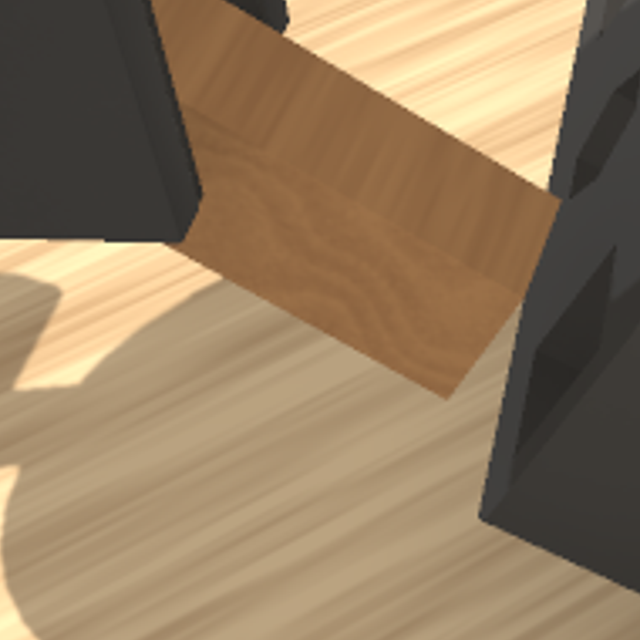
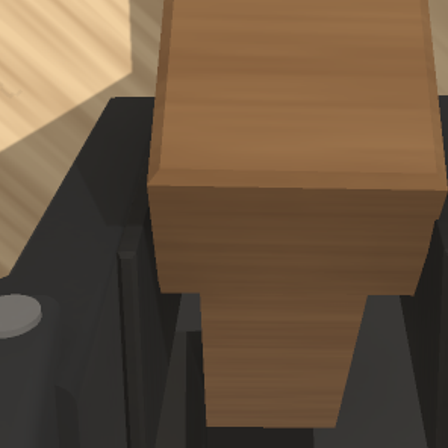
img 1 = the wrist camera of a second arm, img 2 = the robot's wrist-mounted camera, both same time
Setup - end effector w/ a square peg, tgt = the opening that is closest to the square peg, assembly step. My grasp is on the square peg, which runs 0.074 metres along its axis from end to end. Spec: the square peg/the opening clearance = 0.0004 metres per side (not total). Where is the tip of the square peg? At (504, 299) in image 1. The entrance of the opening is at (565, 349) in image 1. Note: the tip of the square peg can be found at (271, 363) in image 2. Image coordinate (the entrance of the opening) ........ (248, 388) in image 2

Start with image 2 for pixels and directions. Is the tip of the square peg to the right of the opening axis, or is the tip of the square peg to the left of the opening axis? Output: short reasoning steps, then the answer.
Tip at (271, 363), opening at (248, 388)
Gap along the axis ≈ 7.5 mm
Pushed straight in, it lands at (274, 381)
Its miss has a component of 27.2 px to the right
Scale that way ≈ 6.84 px/mm
Offset = 27.2 / 6.84 = 4.0 mm
Final answer: Right

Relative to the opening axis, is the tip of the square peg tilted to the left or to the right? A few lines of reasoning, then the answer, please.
Tip at (271, 363)
50 mm back along its center line: (286, 192)
If it were straight, that would be at (244, 197)
The difference has a component of 42.3 px to the right
At about 9.49 px/mm, that's 42.3 / 9.49 = 4.5 mm
Its tail end leans asin(4.5 / 50) = 5° that way, so its tip points to the left
Final answer: Left

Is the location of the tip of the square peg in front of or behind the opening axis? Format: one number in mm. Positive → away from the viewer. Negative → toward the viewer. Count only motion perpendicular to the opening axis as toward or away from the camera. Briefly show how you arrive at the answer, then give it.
Image 2: tip at (271, 363), opening at (248, 388)
Image 1: tip at (504, 299), opening at (565, 349)
Let g be the gap along the axis, d the offset away from image 2's camera, and s the offset to the right in image 2
s ≈ 4.0 mm
In image 2 it looks 2.4 mm out along the axis: 0.32 g + 0.95 d - 0.03 s = 2.4
In image 1 it looks 8.1 mm out along the axis: 0.97 g + 0.11 d + 0.2 s = 8.1
Solving: g = 7.5 mm, d = 0.1 mm
Final answer: 0.1
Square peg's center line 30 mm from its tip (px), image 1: (248, 153)
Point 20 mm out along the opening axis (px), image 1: (395, 263)
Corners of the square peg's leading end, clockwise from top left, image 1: (561, 200), (523, 298), (447, 400), (487, 301)
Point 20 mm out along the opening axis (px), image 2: (236, 338)
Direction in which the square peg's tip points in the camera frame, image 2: [-0.06, 0.63, 0.78]
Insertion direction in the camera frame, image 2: [0.03, 0.62, 0.79]
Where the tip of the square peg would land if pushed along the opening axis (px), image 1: (566, 331)
